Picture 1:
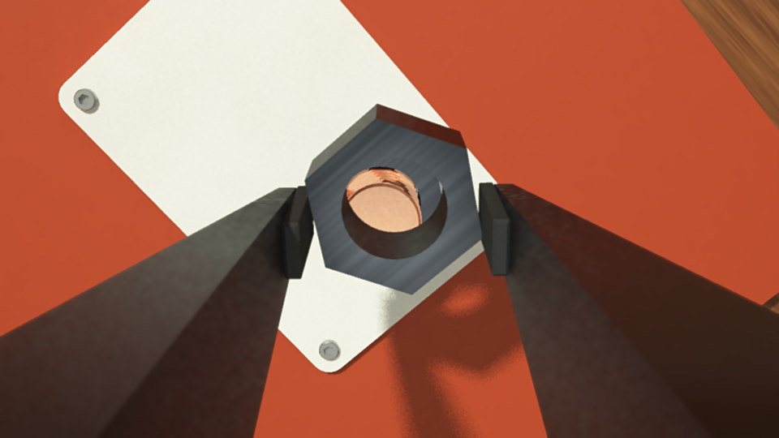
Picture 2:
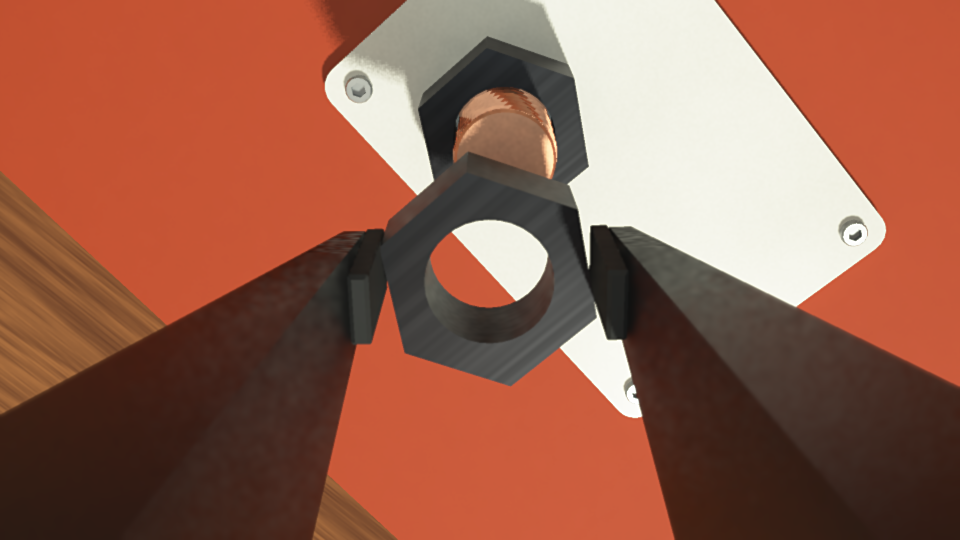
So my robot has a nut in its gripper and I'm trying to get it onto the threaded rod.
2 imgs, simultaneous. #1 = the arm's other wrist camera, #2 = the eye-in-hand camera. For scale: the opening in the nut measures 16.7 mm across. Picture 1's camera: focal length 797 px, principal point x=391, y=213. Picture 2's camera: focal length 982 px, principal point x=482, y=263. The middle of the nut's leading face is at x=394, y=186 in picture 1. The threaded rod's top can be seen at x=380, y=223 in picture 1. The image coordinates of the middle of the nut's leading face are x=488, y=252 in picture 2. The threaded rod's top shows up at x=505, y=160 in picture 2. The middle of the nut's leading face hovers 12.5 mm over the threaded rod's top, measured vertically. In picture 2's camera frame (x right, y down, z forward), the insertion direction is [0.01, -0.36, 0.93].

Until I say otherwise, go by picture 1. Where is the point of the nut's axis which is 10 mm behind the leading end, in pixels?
x=394, y=203
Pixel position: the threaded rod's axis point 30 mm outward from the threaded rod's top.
x=380, y=274
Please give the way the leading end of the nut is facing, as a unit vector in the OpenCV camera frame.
[0.00, -0.30, 0.95]
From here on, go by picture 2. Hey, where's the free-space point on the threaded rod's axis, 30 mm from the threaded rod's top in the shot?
x=507, y=224
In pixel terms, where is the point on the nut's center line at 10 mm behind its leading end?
x=489, y=274
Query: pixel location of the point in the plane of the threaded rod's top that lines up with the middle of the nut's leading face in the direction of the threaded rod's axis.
x=489, y=223
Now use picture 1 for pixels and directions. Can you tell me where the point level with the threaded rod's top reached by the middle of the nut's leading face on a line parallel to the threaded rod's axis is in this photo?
x=393, y=171
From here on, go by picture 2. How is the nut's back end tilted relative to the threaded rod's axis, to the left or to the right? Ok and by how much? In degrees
right, 0.7°
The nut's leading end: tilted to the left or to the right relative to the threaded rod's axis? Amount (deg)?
left, 0.7°
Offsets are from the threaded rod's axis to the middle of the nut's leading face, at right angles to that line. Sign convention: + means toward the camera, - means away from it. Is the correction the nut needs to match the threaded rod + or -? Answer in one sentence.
The correction is +.
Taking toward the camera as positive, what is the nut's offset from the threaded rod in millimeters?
-10 mm
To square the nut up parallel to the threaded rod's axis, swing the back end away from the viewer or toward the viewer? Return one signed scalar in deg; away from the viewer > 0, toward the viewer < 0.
3.2
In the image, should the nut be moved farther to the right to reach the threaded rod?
Yes
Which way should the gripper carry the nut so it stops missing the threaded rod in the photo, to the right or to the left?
It should carry it to the right.
